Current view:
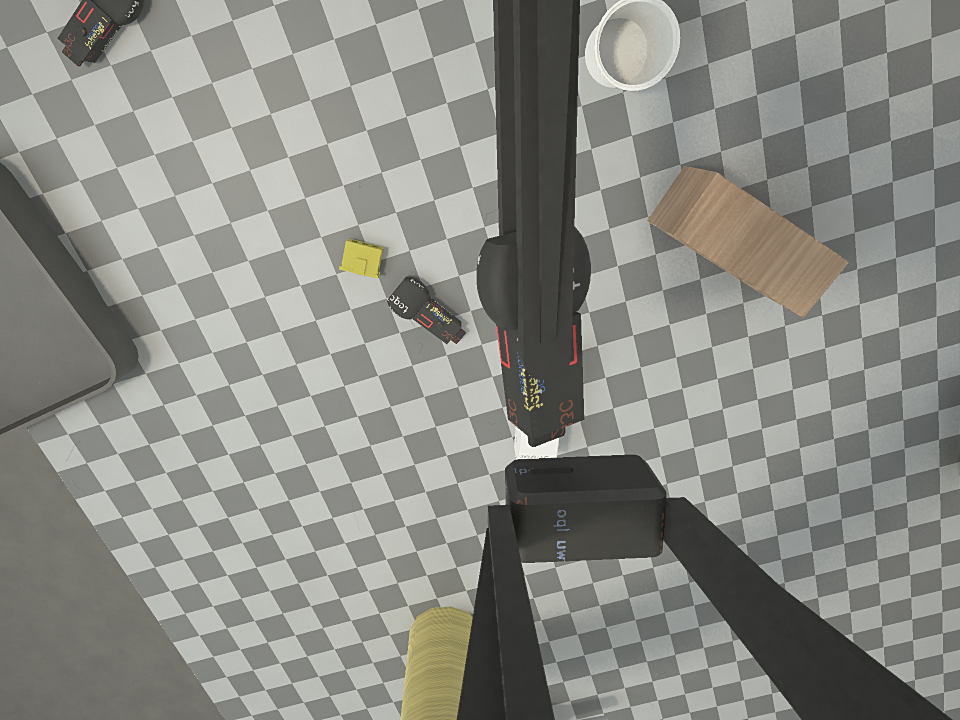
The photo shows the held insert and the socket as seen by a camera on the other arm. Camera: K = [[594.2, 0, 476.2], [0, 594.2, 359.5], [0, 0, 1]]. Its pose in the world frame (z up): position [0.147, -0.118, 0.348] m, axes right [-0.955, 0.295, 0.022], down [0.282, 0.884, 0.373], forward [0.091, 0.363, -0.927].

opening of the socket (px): (551, 470)
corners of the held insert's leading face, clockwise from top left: (527, 443), (561, 431), (566, 434), (532, 448)
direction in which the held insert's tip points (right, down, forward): [0.12, 0.90, 0.42]
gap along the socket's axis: 4.5 mm
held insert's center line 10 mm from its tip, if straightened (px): (547, 399)
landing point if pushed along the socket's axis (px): (547, 456)

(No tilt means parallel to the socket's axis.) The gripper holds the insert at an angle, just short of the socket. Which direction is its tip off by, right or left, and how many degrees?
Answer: Right, 4 degrees

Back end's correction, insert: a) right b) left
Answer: a

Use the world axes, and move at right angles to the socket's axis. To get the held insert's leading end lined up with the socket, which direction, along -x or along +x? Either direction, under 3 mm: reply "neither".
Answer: neither

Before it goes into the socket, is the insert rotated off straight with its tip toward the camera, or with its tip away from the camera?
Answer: It's rotated with its tip away from the camera.

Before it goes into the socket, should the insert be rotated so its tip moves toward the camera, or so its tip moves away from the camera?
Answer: It should be rotated so its tip moves toward the camera.

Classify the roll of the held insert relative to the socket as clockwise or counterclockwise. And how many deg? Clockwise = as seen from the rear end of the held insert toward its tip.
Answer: 24° counterclockwise

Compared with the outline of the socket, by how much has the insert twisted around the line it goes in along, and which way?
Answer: Anticlockwise, 24°.

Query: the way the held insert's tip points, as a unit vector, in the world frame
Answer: [0.18, 0.98, -0.05]

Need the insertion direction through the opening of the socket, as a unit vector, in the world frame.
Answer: [0.27, 0.96, 0.08]

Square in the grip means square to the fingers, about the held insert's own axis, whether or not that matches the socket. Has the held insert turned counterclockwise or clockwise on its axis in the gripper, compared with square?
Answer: counterclockwise

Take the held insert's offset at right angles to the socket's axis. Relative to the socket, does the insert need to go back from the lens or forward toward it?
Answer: Forward toward the lens, 7.1 mm.
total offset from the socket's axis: 7.2 mm
